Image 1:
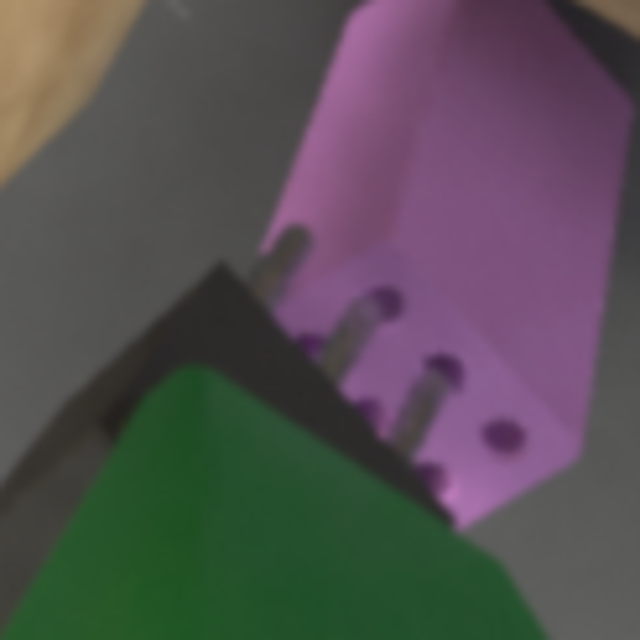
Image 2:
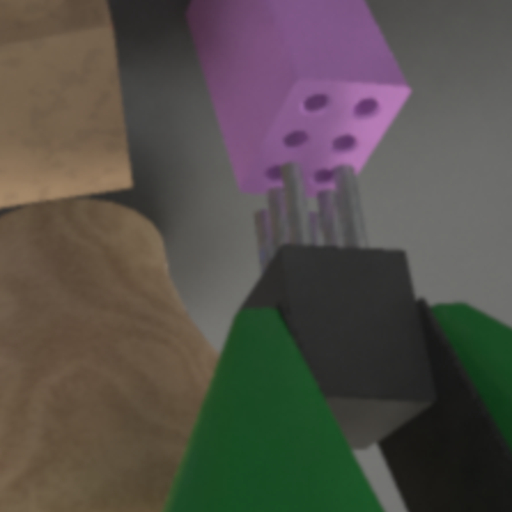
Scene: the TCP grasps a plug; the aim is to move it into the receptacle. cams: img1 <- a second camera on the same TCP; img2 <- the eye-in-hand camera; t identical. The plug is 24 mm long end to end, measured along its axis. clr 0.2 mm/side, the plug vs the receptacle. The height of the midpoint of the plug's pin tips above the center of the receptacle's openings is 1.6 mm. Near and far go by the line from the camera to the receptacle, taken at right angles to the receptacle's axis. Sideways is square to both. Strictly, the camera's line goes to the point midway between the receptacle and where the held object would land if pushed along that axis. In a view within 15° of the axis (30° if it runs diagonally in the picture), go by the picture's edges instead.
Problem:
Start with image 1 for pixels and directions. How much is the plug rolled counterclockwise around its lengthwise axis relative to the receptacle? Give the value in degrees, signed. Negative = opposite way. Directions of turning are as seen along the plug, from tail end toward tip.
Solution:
8

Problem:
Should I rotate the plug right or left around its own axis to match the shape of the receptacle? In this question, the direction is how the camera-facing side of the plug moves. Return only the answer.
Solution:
Right

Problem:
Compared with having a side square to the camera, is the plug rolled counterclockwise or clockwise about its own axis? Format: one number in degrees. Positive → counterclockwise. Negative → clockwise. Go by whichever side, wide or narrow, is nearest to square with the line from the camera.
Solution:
-15

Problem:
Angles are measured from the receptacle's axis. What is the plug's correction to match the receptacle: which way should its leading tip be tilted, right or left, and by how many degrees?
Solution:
Left, 8 degrees

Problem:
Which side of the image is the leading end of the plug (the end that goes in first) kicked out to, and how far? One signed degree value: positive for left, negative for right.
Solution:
-8°

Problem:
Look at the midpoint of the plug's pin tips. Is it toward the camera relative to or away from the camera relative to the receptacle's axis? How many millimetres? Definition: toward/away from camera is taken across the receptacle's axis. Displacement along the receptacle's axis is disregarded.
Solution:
Toward, 3.5 mm

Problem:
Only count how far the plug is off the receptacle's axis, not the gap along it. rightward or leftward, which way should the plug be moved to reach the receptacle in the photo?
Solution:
rightward

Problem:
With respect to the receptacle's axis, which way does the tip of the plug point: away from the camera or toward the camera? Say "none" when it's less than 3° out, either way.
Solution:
Away
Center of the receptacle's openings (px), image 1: (405, 397)
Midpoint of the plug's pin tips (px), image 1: (329, 344)
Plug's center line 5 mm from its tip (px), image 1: (297, 398)
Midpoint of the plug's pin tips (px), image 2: (301, 192)
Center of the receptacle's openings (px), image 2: (320, 142)
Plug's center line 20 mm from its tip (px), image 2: (329, 378)
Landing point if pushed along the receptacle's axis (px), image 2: (297, 180)
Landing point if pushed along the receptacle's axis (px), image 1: (336, 321)
